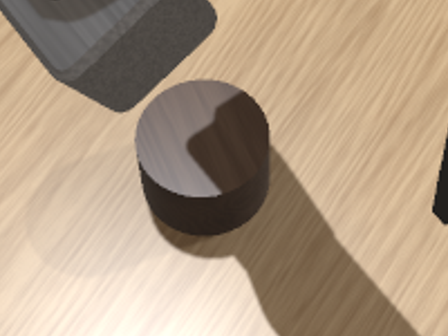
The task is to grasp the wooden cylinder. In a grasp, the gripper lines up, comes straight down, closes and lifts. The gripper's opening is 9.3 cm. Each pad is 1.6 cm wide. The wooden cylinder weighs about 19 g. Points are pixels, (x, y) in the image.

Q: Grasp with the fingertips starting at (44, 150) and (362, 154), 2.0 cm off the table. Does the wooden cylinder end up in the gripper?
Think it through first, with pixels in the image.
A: Way in: clear.
The fingers overlap it by 0.6 cm from their tips.
Width at the pads: 3.8 cm
Once gripped, the pads press on it head-on.
Weight: about 19 g
Center of mass: (204, 158), 0.2 cm horizontally from the middle of where it's gripped
The pads can hold that.
Answer: Yes
